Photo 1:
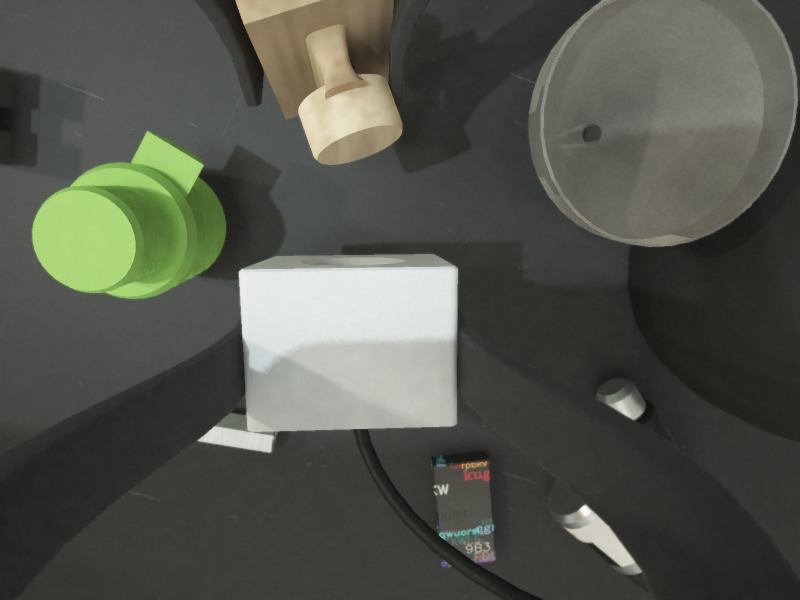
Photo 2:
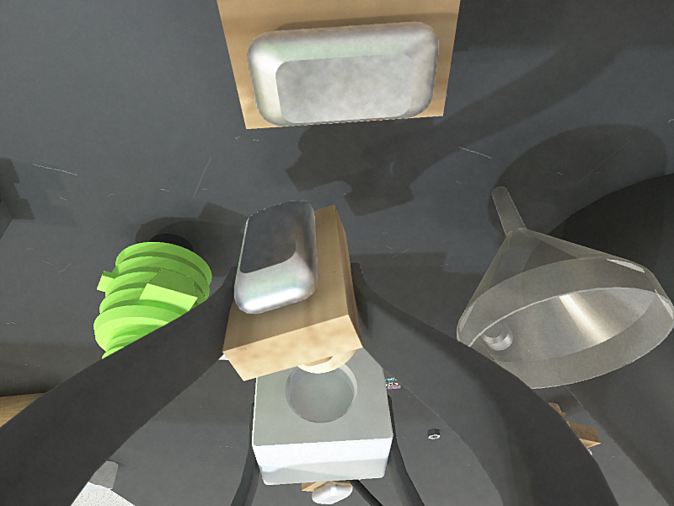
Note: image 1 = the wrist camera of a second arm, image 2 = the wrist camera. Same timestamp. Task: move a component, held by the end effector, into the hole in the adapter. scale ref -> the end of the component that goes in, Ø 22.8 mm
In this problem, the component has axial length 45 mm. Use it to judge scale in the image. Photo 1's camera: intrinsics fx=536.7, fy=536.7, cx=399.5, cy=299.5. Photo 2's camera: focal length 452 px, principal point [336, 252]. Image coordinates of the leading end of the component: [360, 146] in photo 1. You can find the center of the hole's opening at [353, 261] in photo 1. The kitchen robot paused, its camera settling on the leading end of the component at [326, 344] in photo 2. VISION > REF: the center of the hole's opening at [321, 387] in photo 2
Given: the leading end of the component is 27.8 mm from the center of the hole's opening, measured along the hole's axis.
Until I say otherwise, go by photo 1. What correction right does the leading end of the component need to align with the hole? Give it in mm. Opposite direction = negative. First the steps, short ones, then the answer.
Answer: Tip at [360, 146], hole at [353, 261]
Gap along the axis ≈ 27.8 mm
Pushed straight in, it lands at [362, 260]
Its miss has a component of 9.0 px right
Scale that way ≈ 4.02 px/mm
Offset = 9.0 / 4.02 = 2.2 mm
=> -2.2

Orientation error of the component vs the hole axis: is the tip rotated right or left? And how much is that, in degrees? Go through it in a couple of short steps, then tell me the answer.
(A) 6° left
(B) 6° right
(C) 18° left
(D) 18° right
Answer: Tip at [360, 146]
30 mm back along its center line: [319, 29]
If it were straight, that would be at [357, 13]
The difference has a component of 39.4 px left
At about 4.23 px/mm, that's 39.4 / 4.23 = 9.3 mm
Its back end leans asin(9.3 / 30) = 18° that way, so its tip points right
=> D

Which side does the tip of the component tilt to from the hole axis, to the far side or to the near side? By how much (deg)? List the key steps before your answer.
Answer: If it were straight, the component would be seen about 97° from end-on
It's seen about 107° from end-on
Its back end leans 107 - 97 = 10° to the far side, so its tip points to the near side
=> Near side, 10°

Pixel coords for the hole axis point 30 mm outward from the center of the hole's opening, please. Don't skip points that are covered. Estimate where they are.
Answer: [350, 136]

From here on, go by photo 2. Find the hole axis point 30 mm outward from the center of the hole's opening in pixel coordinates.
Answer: [319, 340]

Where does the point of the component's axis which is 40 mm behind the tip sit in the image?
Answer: [276, 247]

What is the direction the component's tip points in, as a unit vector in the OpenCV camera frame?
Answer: [0.32, 0.76, 0.56]

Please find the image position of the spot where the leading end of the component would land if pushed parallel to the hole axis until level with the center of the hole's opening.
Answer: [327, 387]
